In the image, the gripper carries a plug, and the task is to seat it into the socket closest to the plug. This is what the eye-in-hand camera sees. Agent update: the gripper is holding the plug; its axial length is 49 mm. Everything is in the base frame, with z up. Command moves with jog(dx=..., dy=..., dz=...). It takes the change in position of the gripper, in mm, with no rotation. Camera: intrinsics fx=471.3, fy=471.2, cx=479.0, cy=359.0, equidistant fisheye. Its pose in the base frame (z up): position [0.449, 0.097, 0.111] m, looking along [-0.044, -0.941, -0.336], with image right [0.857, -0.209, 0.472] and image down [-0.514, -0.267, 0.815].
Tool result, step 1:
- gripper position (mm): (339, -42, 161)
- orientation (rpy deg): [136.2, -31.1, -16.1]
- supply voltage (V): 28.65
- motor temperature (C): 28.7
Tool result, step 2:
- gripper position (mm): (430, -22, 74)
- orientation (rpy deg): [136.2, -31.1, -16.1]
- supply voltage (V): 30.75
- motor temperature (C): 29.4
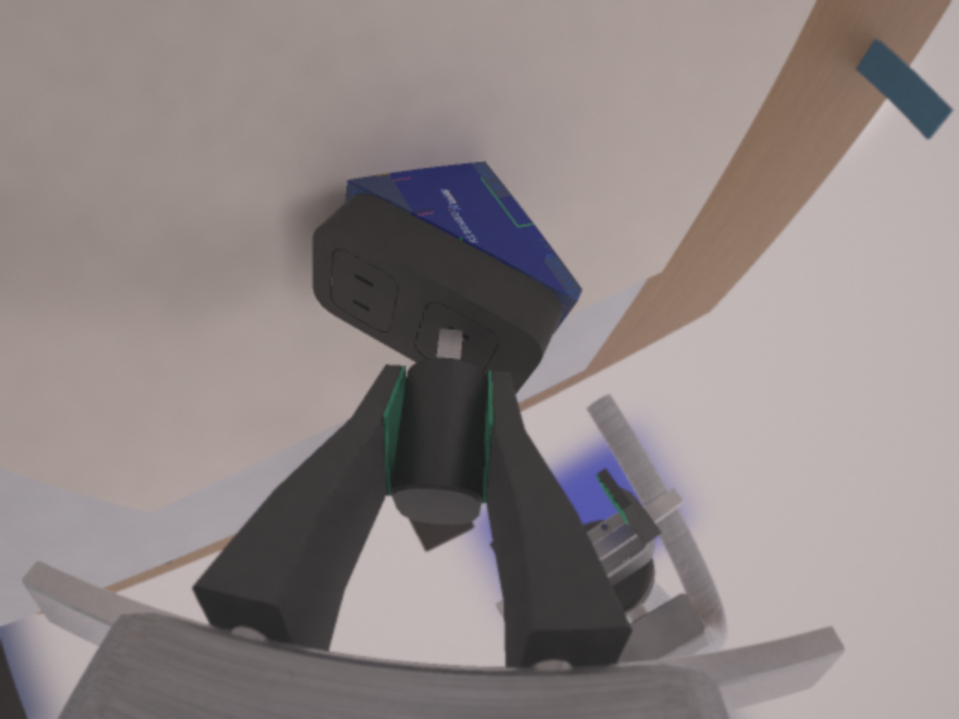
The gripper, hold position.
jog(dx=0, dy=0, dz=0)
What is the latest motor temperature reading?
29.4 C
